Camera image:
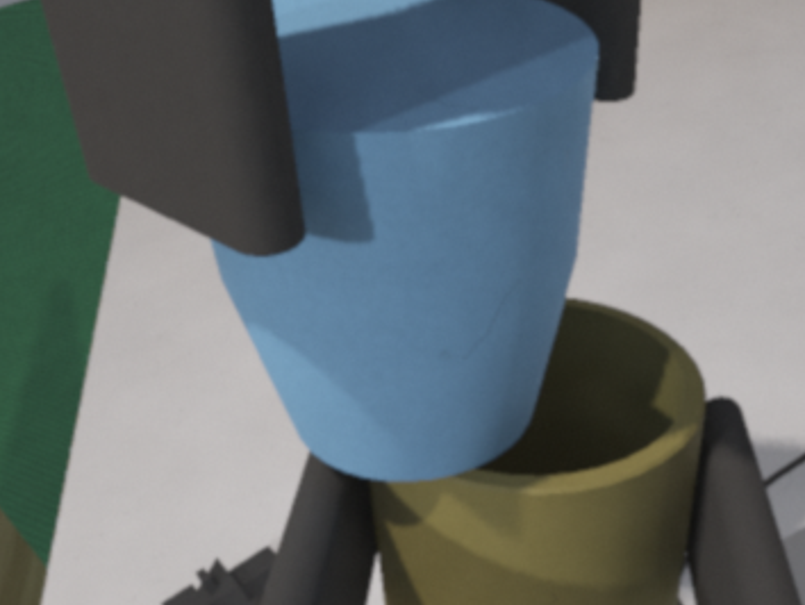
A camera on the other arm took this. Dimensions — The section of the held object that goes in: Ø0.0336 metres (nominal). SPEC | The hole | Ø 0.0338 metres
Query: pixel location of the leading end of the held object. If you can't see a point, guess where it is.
(414, 399)

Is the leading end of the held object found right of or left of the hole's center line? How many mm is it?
left, 13 mm

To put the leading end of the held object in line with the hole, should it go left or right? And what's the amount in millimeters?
right, 13 mm

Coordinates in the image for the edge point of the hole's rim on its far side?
(524, 302)

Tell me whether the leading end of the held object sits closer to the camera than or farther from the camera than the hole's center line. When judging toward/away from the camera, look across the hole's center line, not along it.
closer

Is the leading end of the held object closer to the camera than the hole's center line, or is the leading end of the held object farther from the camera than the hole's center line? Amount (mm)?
closer, 4 mm

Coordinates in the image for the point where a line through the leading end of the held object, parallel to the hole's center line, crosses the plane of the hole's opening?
(414, 405)

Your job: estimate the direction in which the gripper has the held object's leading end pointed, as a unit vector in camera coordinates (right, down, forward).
[-0.01, 0.76, 0.65]

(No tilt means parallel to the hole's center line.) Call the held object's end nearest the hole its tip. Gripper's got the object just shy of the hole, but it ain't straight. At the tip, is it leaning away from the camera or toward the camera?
Away

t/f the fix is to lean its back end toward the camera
false

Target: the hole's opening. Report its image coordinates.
(533, 379)

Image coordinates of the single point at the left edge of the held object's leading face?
(293, 403)

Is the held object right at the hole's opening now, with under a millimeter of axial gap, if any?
yes
